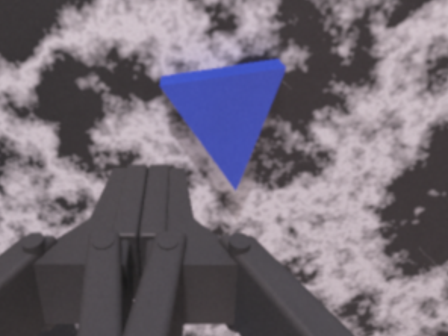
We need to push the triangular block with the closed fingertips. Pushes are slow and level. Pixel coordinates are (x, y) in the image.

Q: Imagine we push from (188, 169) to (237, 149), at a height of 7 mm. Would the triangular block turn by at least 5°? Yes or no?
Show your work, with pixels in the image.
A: In the image, it goes mostly right.
The center of mass is at (225, 112).
The push's line passes below the center of mass.
Pushing right, below the center of mass, turns it counterclockwise.
Answer: Yes
